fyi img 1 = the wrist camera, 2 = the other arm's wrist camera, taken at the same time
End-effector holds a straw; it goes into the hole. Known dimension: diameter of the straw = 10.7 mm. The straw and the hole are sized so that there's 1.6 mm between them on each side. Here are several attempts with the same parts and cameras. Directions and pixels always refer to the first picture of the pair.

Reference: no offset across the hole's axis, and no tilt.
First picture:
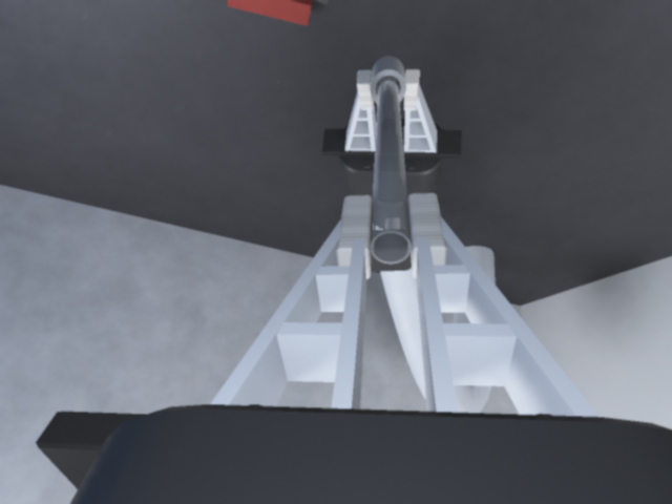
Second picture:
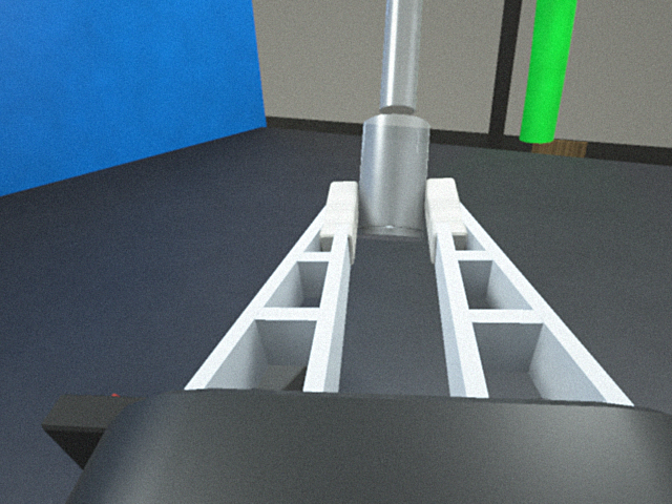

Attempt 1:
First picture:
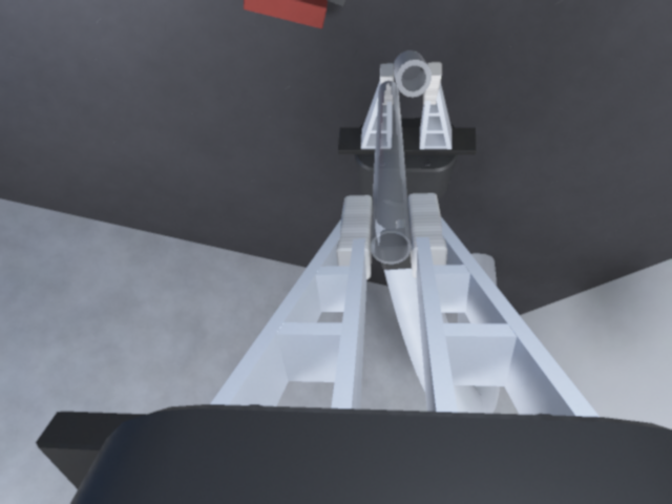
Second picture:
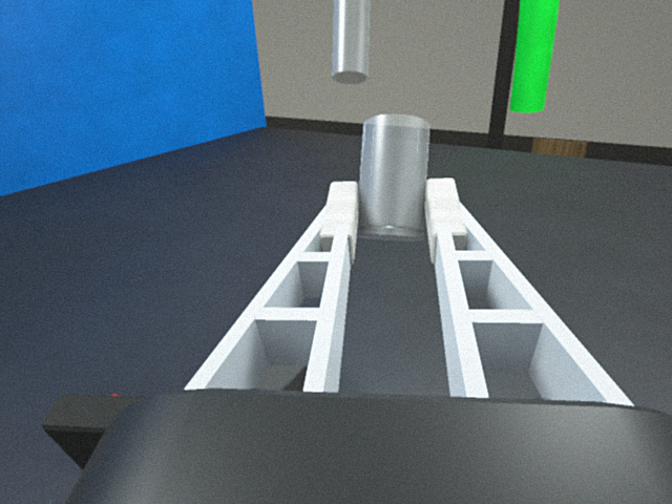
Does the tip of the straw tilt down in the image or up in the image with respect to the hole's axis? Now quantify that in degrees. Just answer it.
up, 3°
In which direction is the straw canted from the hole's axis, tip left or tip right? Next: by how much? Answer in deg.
right, 2°

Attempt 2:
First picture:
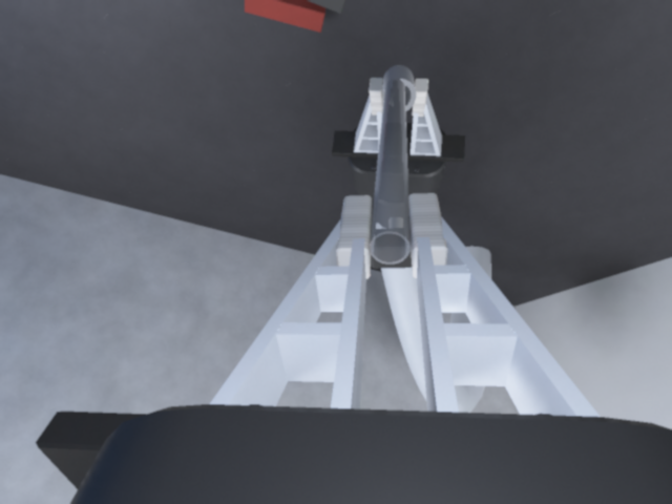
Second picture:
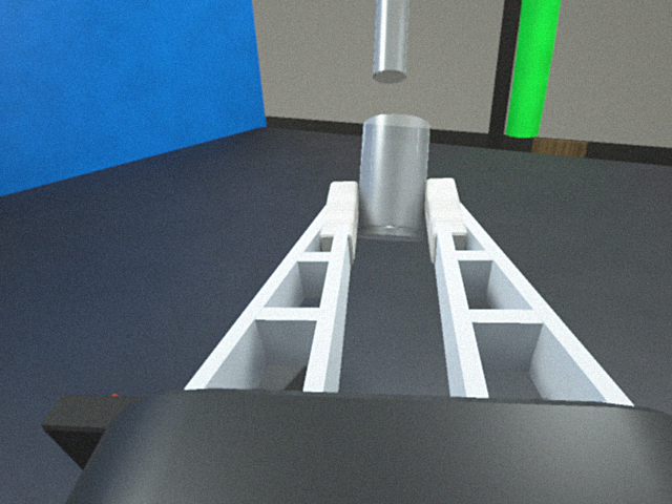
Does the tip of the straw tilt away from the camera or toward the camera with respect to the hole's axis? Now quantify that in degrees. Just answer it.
0°
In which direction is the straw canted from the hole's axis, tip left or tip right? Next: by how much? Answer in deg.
right, 1°

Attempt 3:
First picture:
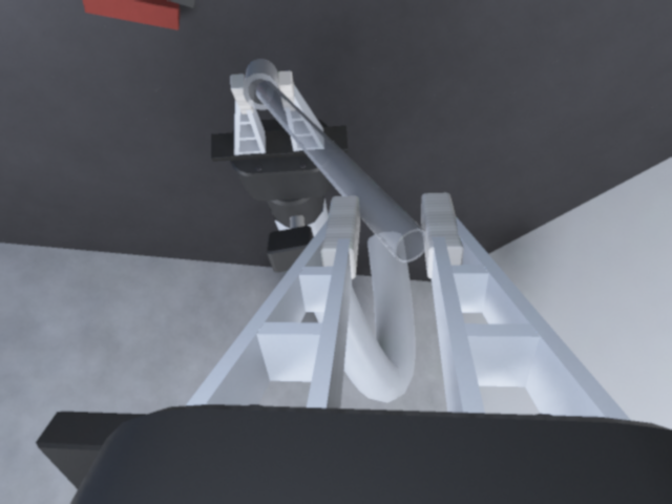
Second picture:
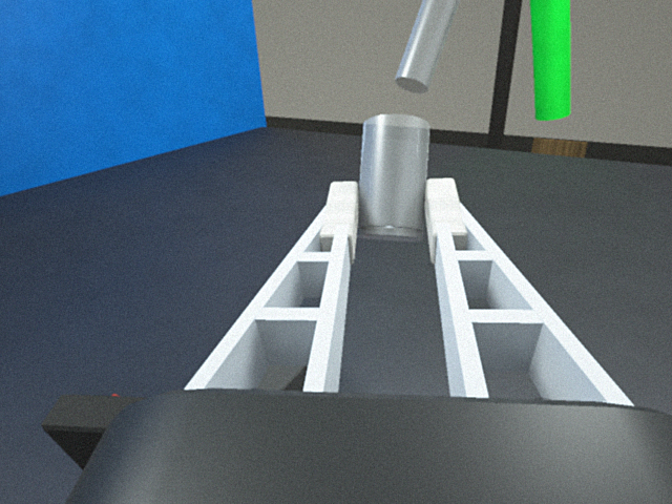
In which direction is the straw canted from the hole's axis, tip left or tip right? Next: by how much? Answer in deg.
left, 16°

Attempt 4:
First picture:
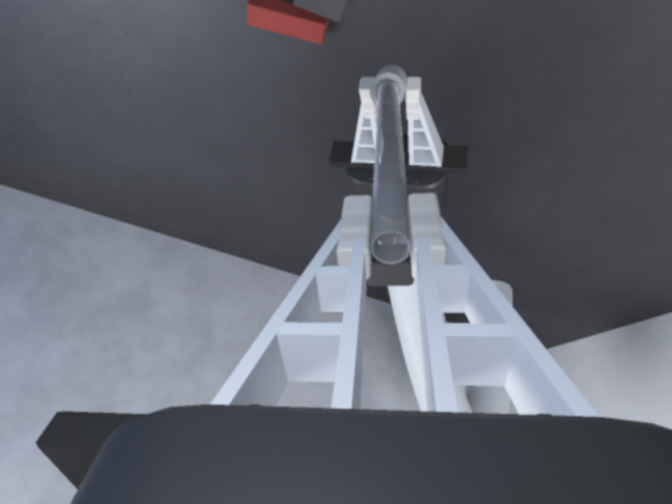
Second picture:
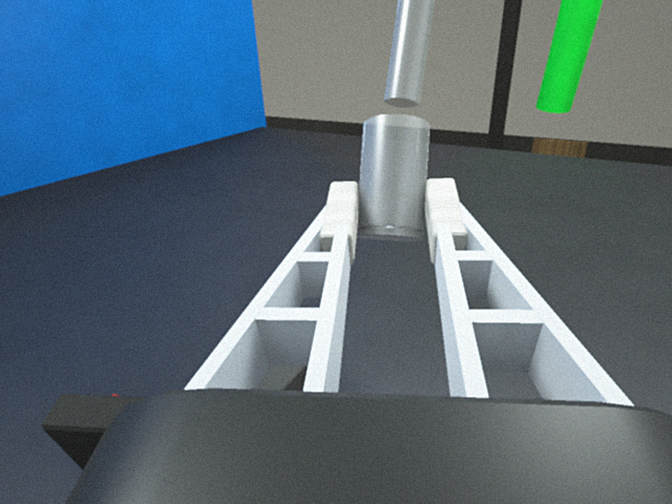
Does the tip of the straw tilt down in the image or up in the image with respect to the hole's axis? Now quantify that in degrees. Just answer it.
up, 6°
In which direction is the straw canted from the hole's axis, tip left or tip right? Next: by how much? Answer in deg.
left, 5°
